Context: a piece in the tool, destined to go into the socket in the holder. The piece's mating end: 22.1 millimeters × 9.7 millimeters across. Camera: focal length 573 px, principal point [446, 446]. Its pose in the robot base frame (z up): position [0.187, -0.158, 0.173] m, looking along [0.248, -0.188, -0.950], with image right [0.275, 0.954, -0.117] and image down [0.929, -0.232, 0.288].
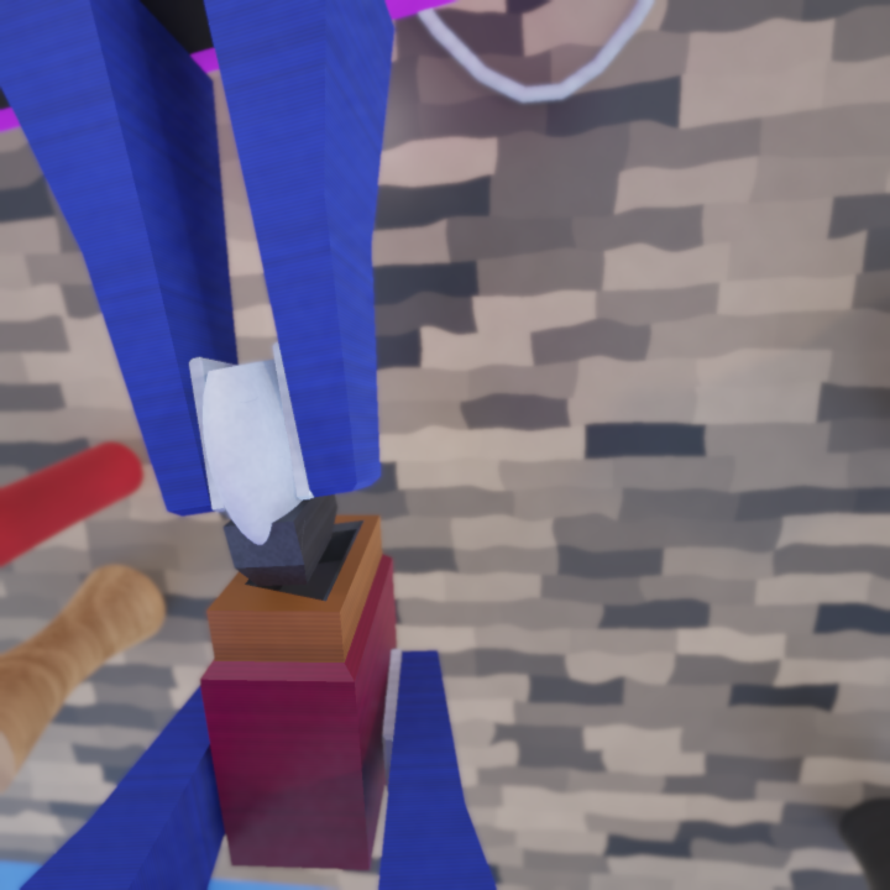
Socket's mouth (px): [307, 554]
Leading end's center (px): [295, 563]
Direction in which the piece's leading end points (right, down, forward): [0.19, 0.96, 0.20]
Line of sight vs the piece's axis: 70.6°
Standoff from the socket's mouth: 1.1 mm
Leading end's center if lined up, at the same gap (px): [306, 547]
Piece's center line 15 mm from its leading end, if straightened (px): [284, 460]
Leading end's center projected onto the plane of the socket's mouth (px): [296, 571]
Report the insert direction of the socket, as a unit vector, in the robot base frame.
[0.97, -0.25, 0.01]
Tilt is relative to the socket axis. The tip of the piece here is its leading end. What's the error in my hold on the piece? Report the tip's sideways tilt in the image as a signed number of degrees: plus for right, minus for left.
7.8°
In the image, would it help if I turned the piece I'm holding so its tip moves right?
No
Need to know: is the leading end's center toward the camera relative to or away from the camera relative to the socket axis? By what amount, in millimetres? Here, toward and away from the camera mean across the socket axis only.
Toward, 4.7 mm
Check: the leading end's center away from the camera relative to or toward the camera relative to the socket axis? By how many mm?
Toward, 4.7 mm
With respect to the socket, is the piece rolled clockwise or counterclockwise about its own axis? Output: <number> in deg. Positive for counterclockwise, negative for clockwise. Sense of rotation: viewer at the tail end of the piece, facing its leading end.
3.8
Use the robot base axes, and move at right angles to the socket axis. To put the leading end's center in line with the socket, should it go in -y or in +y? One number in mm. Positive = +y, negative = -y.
-0.2
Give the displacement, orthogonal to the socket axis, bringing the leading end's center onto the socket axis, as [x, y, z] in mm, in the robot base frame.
[0.0, -0.2, -5.0]
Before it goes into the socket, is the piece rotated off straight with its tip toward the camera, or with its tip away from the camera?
It's rotated with its tip toward the camera.
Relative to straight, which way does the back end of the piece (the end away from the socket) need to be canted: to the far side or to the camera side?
Camera side
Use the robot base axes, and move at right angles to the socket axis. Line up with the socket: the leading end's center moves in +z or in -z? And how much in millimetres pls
-z, 5.0 mm
